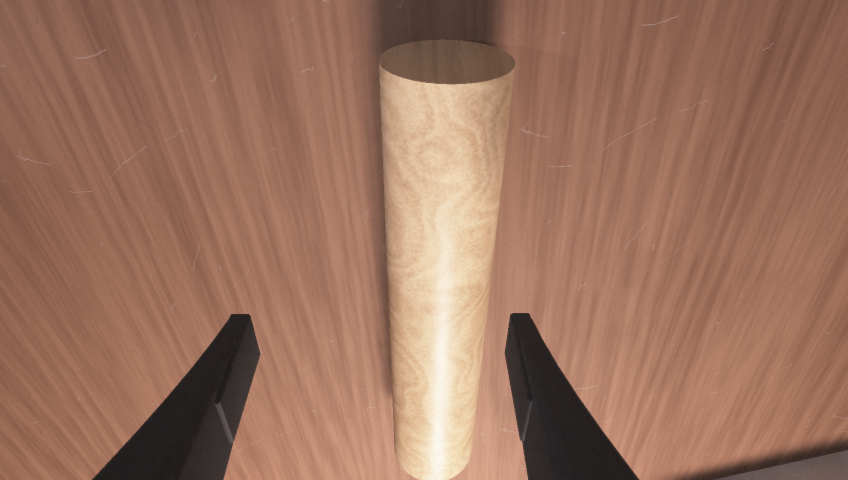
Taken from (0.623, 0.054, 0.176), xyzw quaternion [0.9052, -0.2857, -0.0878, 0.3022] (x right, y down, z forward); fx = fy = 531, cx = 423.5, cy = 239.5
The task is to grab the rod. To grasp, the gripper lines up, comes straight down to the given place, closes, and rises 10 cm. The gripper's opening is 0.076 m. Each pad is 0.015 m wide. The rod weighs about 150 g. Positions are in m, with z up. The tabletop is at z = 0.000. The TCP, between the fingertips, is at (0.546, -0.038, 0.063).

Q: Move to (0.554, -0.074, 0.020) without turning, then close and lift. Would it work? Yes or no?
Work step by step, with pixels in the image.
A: Open fingertips: (363, 297) and (554, 296)
Their height above the table: 0.020 m
Way in: clear.
The fingers overlap it by 0.020 m from their tips.
Width at the pads: 0.039 m
Once gripped, the pads press on it about 5° from head-on.
Weight: about 150 g
Center of mass: (438, 305), 0.005 m horizontally from the middle of where it's gripped
The pads can hold that.
Answer: Yes
